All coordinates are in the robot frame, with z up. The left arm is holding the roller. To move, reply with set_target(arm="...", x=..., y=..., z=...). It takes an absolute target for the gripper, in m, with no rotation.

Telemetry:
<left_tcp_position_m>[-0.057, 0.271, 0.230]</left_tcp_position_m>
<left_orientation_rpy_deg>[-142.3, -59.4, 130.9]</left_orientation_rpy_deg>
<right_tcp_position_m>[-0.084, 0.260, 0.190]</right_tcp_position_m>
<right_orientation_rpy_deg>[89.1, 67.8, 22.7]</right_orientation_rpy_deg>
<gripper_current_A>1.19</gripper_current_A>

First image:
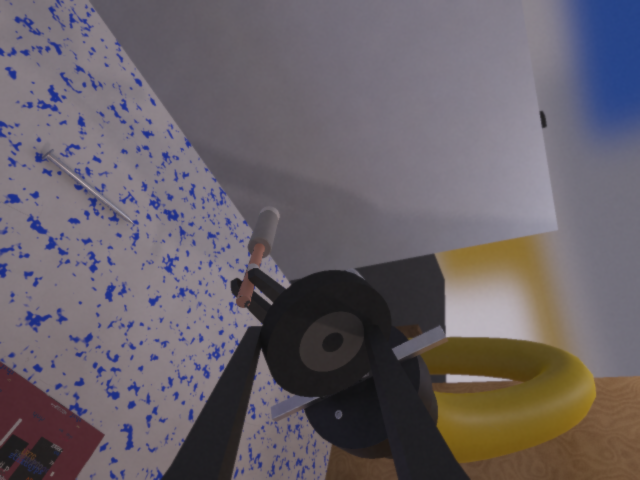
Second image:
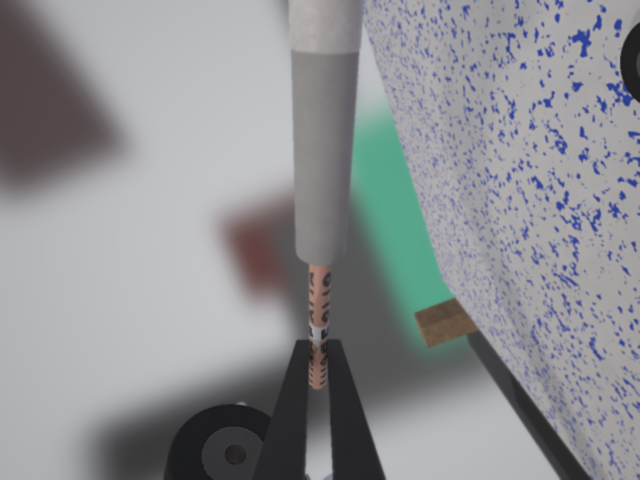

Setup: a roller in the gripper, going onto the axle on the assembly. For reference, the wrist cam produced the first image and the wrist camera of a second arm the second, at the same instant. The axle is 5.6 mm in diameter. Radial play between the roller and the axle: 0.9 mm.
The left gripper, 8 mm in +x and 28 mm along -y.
set_target(arm="left", x=-0.049, y=0.243, z=0.230)
